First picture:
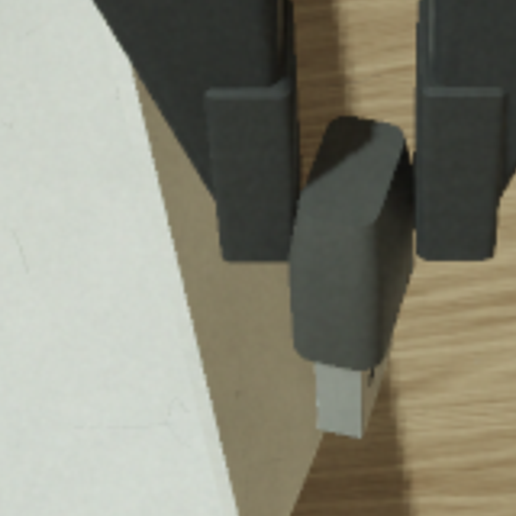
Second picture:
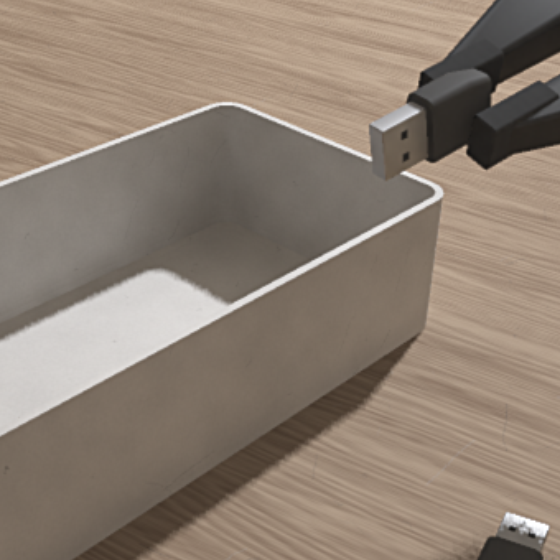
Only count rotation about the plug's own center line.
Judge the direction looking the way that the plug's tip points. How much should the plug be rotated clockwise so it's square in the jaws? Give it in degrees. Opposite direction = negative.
-15
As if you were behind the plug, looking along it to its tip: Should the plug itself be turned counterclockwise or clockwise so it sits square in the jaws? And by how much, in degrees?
15° counterclockwise
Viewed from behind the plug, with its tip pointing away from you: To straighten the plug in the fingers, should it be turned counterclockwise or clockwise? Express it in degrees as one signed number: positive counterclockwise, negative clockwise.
15
